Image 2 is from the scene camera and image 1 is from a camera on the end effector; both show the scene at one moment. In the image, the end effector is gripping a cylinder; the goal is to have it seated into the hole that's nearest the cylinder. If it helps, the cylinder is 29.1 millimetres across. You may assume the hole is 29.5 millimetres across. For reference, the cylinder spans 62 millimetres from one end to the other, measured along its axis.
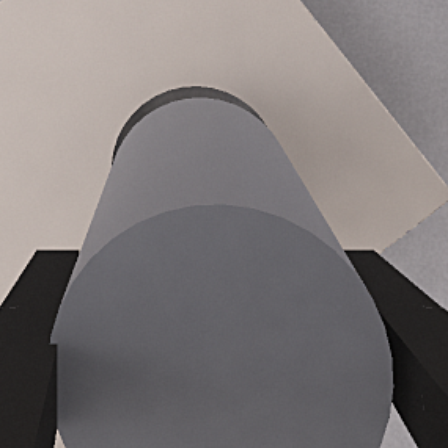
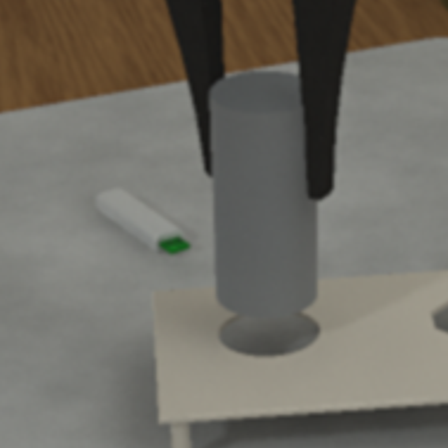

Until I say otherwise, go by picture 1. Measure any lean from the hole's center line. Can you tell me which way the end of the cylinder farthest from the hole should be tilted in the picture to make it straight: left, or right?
Right
